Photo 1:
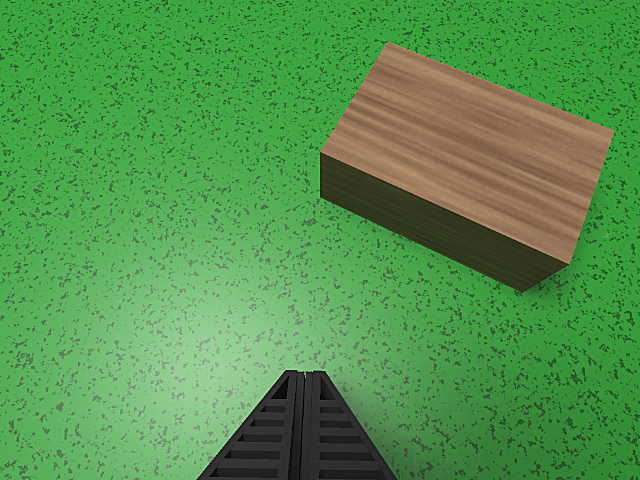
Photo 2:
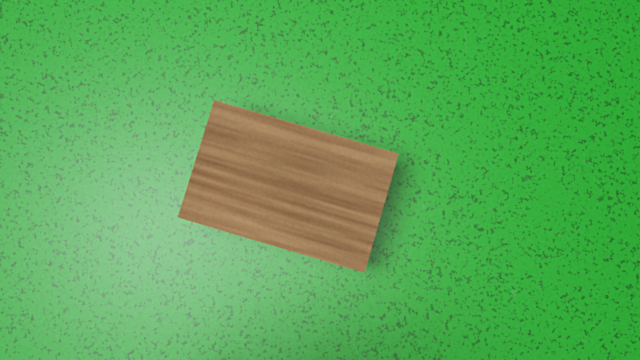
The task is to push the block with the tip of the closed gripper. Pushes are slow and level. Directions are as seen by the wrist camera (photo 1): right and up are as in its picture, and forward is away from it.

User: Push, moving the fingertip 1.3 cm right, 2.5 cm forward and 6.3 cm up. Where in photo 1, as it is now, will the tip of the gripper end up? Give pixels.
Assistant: (349, 159)

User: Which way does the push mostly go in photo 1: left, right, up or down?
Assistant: up

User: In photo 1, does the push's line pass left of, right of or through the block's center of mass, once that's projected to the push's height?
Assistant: Left of it

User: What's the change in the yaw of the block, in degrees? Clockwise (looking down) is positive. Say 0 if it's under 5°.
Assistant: 20
